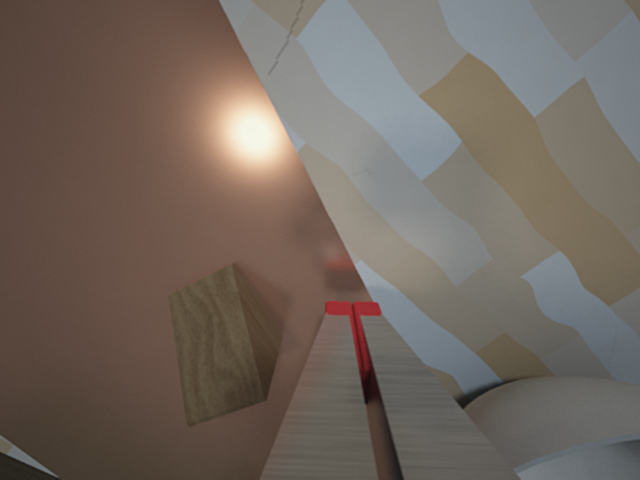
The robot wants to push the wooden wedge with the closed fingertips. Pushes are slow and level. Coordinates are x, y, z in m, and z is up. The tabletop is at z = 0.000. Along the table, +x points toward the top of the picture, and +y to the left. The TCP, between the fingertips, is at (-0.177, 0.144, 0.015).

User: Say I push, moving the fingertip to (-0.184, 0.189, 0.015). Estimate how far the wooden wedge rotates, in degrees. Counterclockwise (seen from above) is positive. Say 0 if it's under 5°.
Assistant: 16

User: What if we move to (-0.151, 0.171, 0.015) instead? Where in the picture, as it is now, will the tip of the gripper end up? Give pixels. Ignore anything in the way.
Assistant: (282, 255)

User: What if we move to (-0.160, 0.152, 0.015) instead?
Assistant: (332, 276)
